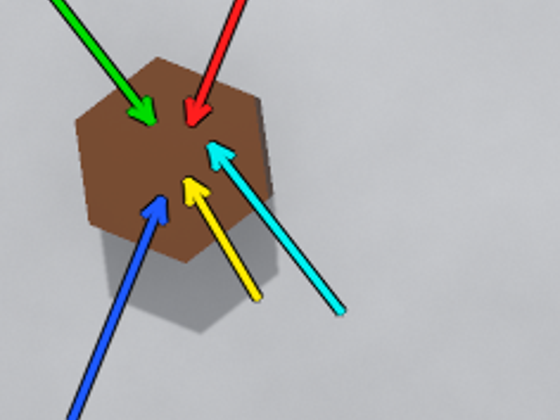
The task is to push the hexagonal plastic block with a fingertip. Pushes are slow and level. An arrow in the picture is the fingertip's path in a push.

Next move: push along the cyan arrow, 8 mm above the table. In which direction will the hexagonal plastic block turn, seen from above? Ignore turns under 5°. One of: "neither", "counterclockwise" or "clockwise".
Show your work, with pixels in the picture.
The push goes from [340, 311] to [212, 146].
In the picture, it goes mostly up.
The center of mass is at [178, 159].
The push's line passes right of the center of mass.
Pushing up, right of the center of mass, turns it counterclockwise.
Answer: counterclockwise
